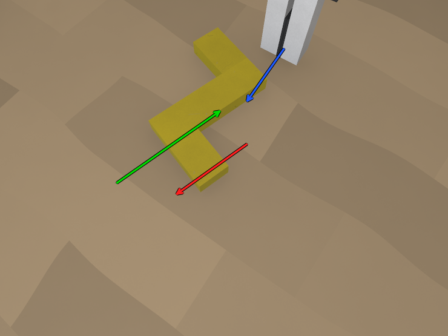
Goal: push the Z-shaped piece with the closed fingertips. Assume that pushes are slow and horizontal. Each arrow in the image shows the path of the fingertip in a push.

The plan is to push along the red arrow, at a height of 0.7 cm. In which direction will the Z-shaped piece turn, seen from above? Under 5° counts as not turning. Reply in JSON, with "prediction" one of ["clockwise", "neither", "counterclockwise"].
{"prediction": "clockwise"}
